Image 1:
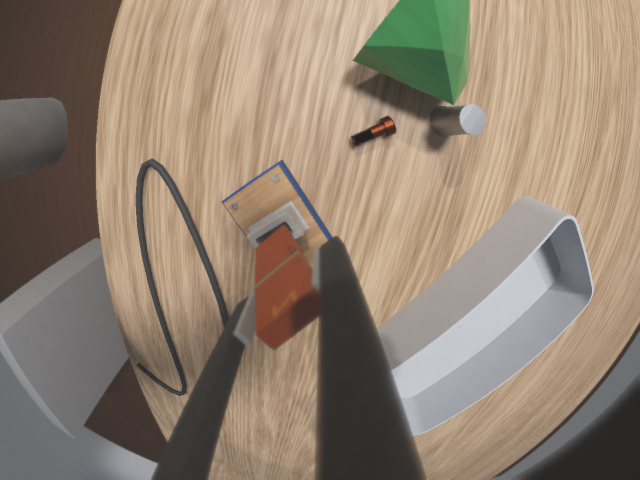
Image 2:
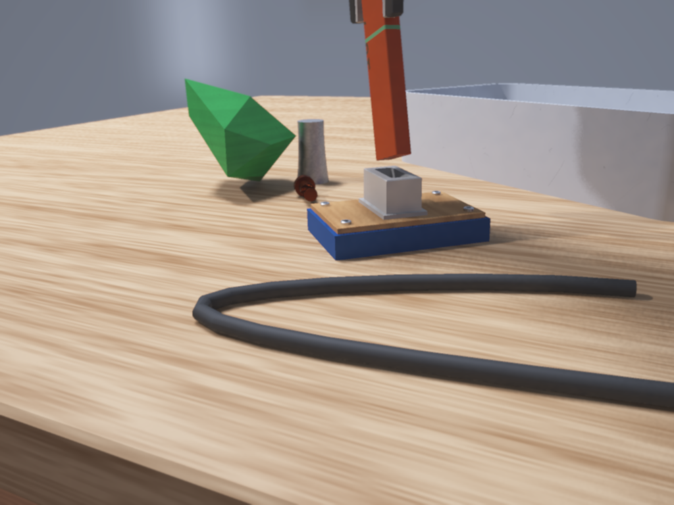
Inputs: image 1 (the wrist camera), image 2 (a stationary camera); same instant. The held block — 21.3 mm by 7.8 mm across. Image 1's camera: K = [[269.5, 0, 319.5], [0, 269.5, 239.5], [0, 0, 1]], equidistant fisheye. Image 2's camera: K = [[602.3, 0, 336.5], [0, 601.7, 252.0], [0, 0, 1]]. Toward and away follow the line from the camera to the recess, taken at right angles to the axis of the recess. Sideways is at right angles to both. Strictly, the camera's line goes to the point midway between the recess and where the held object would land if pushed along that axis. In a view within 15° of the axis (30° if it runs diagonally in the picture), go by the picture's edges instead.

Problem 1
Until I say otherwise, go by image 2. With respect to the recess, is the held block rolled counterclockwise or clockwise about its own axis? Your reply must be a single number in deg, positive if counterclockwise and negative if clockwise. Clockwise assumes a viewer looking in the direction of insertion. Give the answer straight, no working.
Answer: 5
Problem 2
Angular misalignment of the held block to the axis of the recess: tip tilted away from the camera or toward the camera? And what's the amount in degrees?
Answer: Toward, 15°
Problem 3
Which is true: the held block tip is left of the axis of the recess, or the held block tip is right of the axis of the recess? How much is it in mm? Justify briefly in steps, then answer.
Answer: Tip at (393, 157), recess at (391, 172)
Gap along the axis ≈ 6.6 mm
Pushed straight in, it lands at (393, 172)
Its miss has a component of 1.6 px right
Scale that way ≈ 2.22 px/mm
Offset = 1.6 / 2.22 = 0.7 mm
Final answer: Right, 0.7 mm
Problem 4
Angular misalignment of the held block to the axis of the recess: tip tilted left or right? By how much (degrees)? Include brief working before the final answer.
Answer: Tip at (393, 157)
50 mm back along its center line: (383, 44)
If it were straight, that would be at (393, 39)
The difference has a component of 10.9 px left
At about 2.31 px/mm, that's 10.9 / 2.31 = 4.7 mm
Its back end leans asin(4.7 / 50) = 5° that way, so its tip points right
Final answer: Right, 5°
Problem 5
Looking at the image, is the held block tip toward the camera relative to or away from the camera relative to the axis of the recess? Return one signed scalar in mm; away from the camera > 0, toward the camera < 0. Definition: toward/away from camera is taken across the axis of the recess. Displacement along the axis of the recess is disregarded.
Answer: 0.8
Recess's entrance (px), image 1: (274, 236)
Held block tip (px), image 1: (273, 241)
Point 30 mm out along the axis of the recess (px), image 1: (263, 259)
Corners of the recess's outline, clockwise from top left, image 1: (254, 239), (285, 220), (294, 233), (263, 251)
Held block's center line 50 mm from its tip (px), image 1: (281, 273)
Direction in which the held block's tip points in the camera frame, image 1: [-0.22, -0.23, 0.95]
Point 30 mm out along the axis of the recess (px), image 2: (391, 104)
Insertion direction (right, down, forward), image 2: [0.03, 0.94, 0.33]
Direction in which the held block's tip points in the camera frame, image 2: [0.10, 0.99, 0.06]
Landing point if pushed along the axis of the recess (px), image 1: (275, 237)
